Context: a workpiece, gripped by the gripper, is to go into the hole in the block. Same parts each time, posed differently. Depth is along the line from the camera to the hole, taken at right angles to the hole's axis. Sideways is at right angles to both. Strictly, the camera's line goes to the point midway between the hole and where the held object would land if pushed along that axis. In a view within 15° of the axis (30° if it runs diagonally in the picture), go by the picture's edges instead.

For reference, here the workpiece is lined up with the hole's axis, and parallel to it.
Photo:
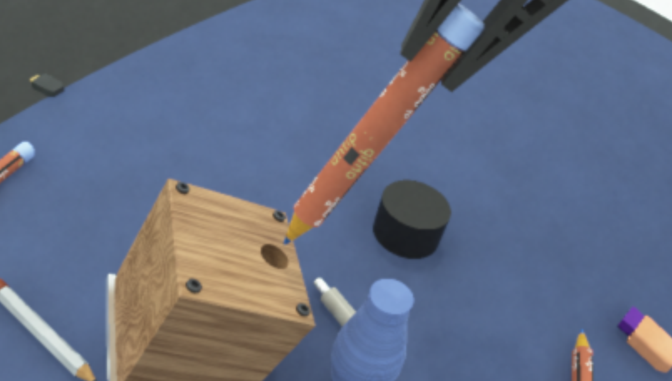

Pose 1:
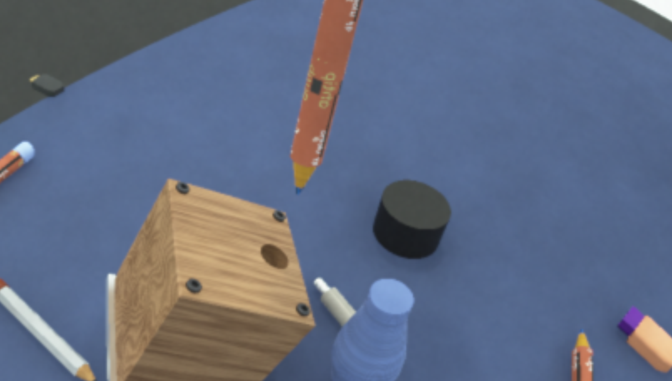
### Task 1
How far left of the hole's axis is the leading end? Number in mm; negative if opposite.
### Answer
+8.2

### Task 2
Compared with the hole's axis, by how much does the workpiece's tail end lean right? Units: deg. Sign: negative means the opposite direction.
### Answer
-19
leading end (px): (297, 193)
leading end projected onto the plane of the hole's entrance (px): (269, 230)
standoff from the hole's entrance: 22.7 mm

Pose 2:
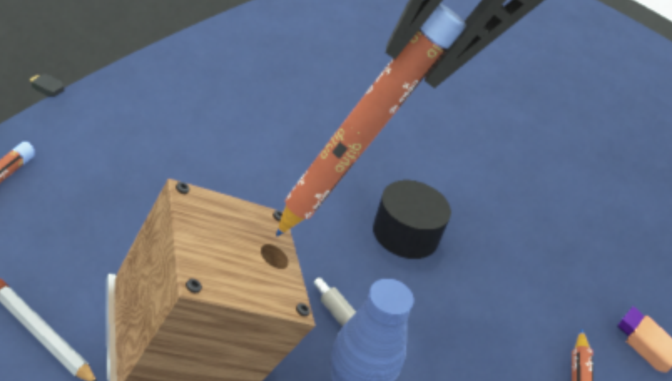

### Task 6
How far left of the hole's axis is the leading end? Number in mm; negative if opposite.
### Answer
+4.5
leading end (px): (276, 235)
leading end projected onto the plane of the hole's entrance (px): (273, 240)
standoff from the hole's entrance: 2.9 mm
